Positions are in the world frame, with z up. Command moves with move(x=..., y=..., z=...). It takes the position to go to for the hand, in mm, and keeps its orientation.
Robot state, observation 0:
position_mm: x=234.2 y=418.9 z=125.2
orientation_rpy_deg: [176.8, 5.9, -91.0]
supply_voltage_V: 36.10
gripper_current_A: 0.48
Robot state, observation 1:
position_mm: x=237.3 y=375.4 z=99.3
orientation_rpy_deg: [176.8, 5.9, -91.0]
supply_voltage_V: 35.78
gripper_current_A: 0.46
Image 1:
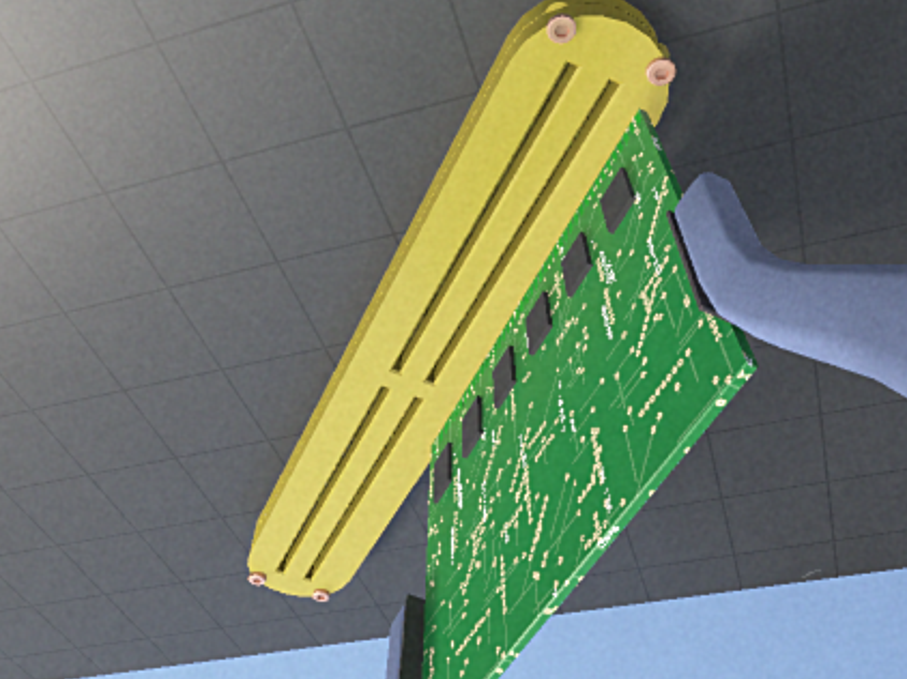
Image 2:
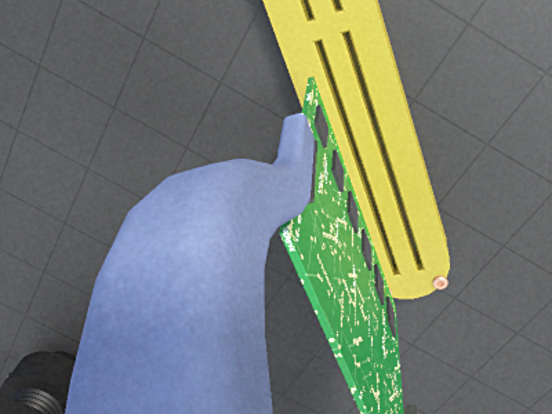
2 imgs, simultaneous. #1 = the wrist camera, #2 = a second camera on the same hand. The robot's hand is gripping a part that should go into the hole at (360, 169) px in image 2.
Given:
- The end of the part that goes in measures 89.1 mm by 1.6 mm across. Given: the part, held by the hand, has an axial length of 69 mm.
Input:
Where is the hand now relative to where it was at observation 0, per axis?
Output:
x=3.1 y=-43.5 z=-25.9
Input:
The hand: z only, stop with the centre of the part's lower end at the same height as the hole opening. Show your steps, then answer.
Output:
Now at x=237.3 y=375.4 z=99.3
Move by x=0.0 y=0.0 z=-17.7
x: 237.3 + 0.0 = 237.3
y: 375.4 + 0.0 = 375.4
z: 99.3 - 17.7 = 81.6
Answer: move(x=237.3, y=375.4, z=81.6)
